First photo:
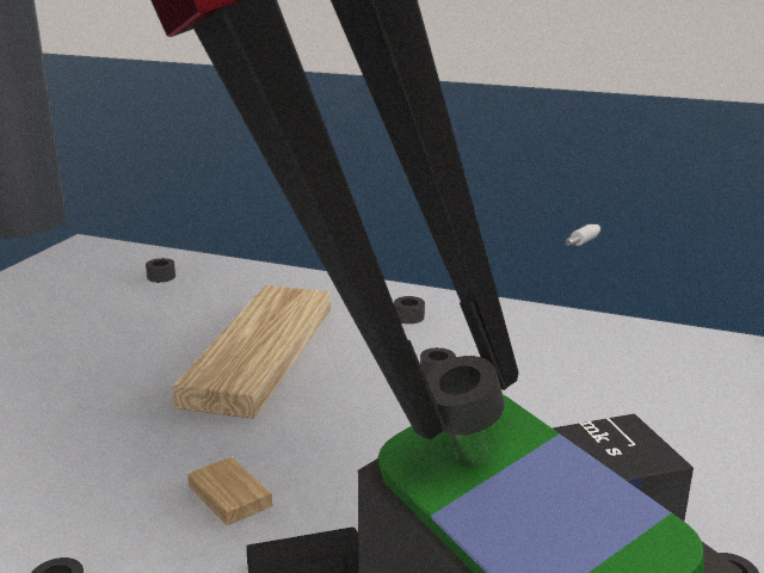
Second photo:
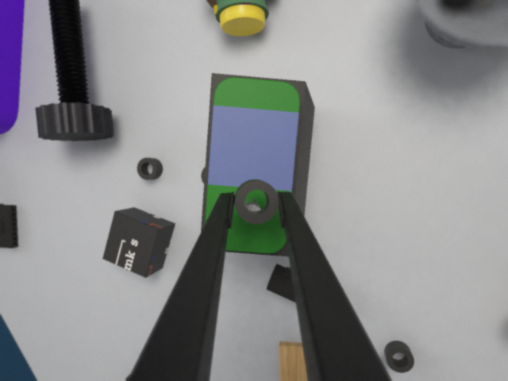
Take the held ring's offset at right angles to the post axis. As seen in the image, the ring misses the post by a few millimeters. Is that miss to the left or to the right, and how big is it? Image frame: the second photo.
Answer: To the right, 2 mm
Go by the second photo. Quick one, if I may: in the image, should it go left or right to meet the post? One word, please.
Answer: left
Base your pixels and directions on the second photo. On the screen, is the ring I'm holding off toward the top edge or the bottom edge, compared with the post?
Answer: top
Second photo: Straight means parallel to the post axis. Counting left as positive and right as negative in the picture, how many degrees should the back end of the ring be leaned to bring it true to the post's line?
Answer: 4°
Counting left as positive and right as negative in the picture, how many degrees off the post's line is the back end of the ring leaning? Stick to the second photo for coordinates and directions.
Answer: -4°
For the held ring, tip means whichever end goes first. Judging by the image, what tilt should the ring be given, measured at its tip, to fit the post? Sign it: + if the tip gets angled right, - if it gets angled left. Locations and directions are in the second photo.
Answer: 4°
